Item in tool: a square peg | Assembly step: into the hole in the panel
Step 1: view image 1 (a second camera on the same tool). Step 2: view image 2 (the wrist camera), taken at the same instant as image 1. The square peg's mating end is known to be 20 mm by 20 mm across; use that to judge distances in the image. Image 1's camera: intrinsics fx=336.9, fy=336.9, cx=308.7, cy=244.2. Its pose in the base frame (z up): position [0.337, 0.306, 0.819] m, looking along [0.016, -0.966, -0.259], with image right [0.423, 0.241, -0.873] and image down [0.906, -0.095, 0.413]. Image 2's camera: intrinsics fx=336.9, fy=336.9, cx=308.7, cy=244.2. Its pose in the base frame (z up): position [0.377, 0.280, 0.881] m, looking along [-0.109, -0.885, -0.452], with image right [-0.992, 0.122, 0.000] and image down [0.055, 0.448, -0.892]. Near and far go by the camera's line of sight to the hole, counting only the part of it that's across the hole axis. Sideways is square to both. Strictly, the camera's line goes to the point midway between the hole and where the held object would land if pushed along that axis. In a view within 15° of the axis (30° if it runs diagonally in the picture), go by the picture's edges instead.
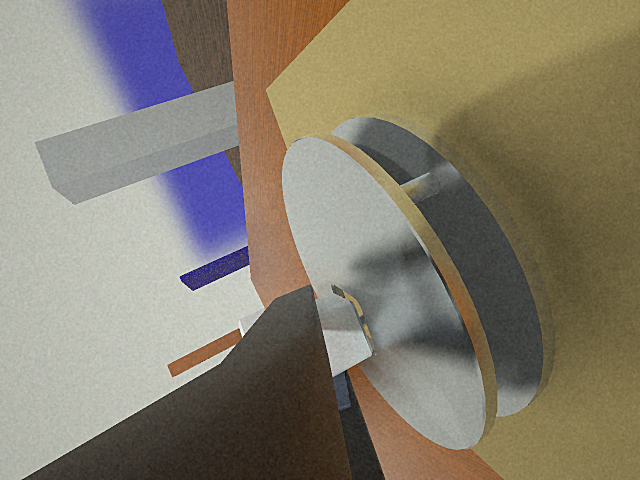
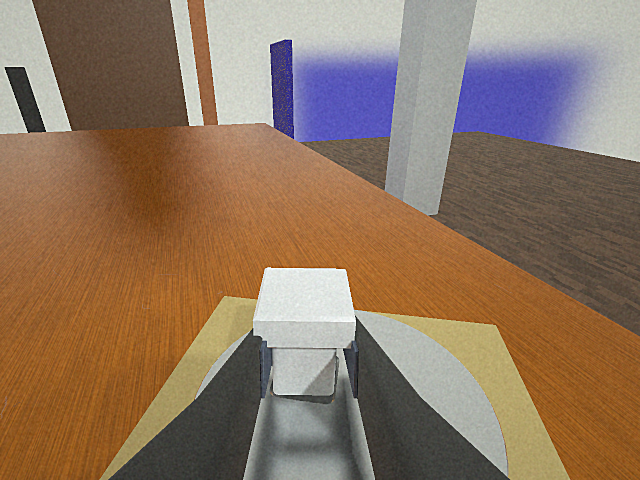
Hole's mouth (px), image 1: (352, 317)
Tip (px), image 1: (352, 320)
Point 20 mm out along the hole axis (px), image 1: (301, 346)
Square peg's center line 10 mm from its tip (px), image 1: (326, 333)
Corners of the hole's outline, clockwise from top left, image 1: (330, 283), (358, 302), (376, 355), (347, 329)
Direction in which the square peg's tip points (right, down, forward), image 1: [0.88, -0.40, 0.25]
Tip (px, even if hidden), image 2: (303, 373)
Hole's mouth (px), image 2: (306, 374)
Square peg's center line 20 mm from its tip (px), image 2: (304, 328)
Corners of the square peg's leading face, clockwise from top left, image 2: (280, 354), (327, 355), (330, 395), (276, 394)
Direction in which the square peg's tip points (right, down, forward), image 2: [-0.02, 0.90, 0.44]
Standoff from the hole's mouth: 0.4 mm
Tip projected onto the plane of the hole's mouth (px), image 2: (303, 374)
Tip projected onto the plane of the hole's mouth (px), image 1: (353, 319)
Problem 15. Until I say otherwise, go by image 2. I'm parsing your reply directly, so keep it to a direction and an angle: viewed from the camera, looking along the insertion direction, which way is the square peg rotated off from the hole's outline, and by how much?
counterclockwise 10°
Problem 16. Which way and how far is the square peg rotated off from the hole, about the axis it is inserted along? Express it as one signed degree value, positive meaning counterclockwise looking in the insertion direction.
+10°
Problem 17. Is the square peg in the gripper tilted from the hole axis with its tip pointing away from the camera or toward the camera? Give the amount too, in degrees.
Toward, 1°
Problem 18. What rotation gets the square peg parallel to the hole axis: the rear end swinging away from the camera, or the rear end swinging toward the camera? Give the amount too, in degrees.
Toward, 1°
